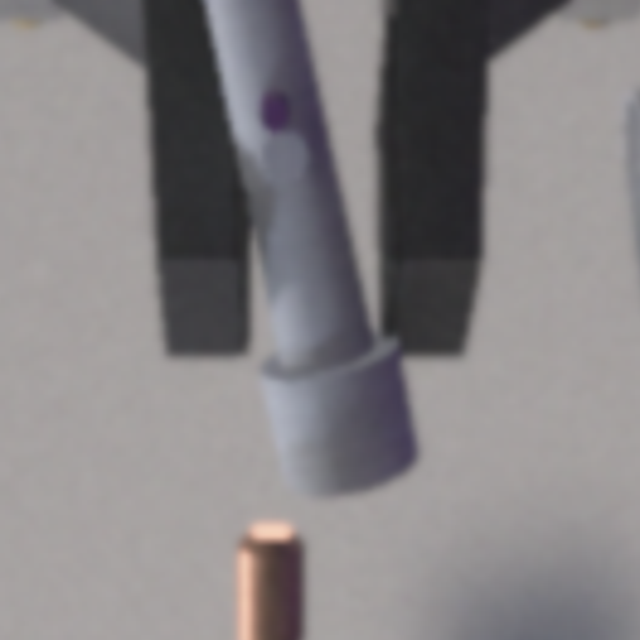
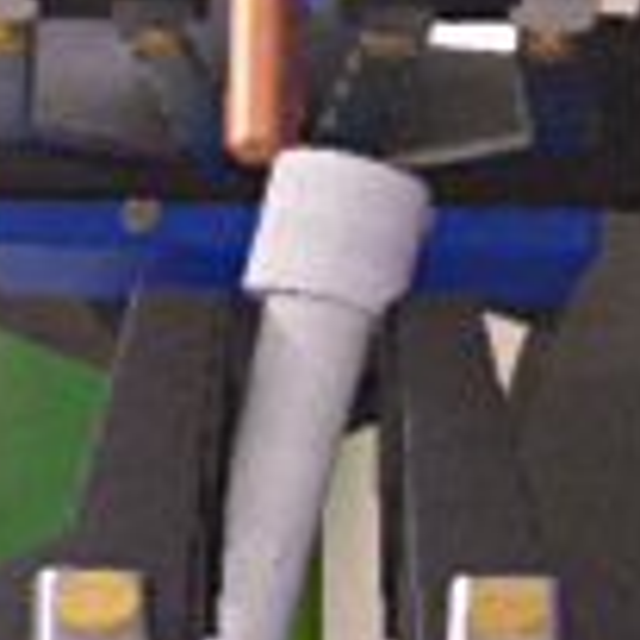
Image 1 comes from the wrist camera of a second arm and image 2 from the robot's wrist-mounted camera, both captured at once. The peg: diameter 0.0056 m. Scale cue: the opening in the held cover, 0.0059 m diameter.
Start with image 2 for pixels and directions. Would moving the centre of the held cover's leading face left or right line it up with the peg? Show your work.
Leading end at (354, 174), peg at (262, 160)
Gap along the axis ≈ 2.6 mm
Pushed straight on, it lands at (355, 139)
Its miss has a component of 91.8 px right
Scale that way ≈ 13.23 px/mm
Offset = 91.8 / 13.23 = 6.9 mm
So: Left

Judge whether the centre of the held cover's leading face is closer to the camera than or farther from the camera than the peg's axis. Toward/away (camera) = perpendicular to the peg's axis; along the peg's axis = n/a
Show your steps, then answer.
Image 2: leading end at (354, 174), peg at (262, 160)
Image 1: leading end at (353, 469), peg at (271, 531)
Let g be the gap along the axis, d the offset away from image 2's camera, and s the offset to the right in image 2
s ≈ 6.9 mm
In image 2 it looks 0.8 mm out along the axis: 0.97 g + 0.23 d = 0.8
In image 1 it looks 5.2 mm out along the axis: 0.92 g - 0.39 d = 5.2
Solving: g = 2.6 mm, d = -7.3 mm
So: Closer

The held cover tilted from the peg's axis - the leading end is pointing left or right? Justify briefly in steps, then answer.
Leading end at (354, 174)
30 mm back along its center line: (255, 575)
If it were straight, that would be at (347, 587)
The difference has a component of 92.7 px left
At about 13.94 px/mm, that's 92.7 / 13.94 = 6.6 mm
Its tail end leans asin(6.6 / 30) = 13° that way, so its leading end points right
So: Right
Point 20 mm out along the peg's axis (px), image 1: (271, 286)
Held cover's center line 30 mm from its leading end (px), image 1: (275, 103)
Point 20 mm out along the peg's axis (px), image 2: (256, 420)
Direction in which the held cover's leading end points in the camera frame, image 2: [0.24, -0.96, 0.13]
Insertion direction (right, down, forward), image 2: [0.02, -0.99, 0.14]
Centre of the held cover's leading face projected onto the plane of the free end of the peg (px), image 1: (352, 498)

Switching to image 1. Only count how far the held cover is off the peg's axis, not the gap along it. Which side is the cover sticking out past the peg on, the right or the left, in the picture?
right

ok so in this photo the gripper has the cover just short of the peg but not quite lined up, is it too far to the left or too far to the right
too far to the right
